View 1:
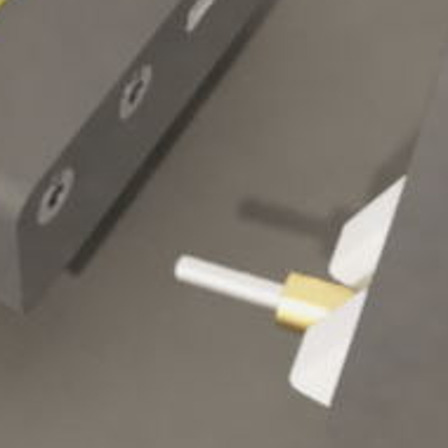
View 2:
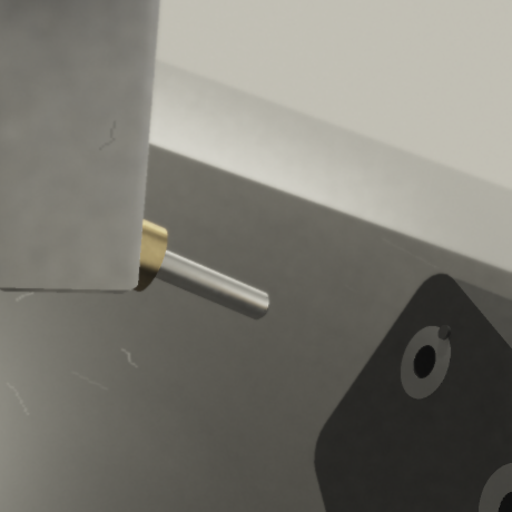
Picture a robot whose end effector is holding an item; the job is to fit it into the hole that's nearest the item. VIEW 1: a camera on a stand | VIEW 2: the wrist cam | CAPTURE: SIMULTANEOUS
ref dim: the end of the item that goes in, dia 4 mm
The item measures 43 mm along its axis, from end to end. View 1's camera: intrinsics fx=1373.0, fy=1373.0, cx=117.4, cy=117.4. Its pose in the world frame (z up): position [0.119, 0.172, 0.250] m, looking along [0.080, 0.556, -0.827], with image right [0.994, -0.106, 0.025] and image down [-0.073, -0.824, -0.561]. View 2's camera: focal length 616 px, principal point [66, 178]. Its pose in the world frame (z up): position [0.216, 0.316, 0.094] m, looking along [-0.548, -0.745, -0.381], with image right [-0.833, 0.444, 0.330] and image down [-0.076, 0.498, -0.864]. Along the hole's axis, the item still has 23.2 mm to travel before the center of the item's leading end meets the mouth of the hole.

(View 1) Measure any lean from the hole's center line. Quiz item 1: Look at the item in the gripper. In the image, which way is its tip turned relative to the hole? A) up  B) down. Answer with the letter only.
B
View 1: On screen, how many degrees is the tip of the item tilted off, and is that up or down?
12°, down
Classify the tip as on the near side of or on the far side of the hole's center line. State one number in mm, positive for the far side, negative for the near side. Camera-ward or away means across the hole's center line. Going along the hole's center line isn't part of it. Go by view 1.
1.3
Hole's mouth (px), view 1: [55, 196]
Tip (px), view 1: [177, 265]
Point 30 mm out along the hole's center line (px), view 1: [214, 285]
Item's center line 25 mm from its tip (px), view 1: [328, 312]
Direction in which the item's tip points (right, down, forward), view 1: [-0.92, -0.26, 0.28]
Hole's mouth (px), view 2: [424, 361]
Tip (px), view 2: [263, 307]
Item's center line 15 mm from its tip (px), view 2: [169, 267]
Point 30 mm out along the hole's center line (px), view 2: [221, 280]
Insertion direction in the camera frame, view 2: [0.93, 0.37, -0.03]
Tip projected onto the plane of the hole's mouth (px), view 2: [420, 370]
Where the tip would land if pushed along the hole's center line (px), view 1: [57, 198]
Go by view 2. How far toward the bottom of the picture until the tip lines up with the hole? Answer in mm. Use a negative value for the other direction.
-1.3
